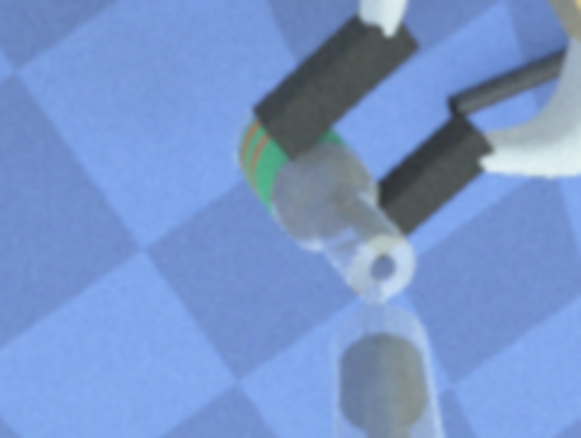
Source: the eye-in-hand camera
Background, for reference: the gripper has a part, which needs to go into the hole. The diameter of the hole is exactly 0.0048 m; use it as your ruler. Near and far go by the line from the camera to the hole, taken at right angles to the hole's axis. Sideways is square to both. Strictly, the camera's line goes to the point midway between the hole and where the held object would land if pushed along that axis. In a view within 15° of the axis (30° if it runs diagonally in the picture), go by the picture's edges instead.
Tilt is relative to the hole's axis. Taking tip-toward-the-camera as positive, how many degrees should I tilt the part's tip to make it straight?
17 degrees
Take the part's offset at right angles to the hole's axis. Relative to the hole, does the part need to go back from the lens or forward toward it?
Forward toward the lens, 1.3 mm.
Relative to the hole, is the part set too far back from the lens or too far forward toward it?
Too far back from the lens, 1.3 mm.
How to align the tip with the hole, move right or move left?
Right
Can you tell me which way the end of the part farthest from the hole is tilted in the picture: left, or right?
Left
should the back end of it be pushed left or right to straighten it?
right
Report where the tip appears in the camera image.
[374, 294]
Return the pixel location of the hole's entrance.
[383, 268]
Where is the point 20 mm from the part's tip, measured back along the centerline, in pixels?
[379, 352]
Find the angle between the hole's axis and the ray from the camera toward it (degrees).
36
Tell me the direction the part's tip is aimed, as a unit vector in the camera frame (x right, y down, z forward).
[-0.02, -0.54, 0.84]
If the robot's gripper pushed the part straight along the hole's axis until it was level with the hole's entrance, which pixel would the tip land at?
[369, 288]
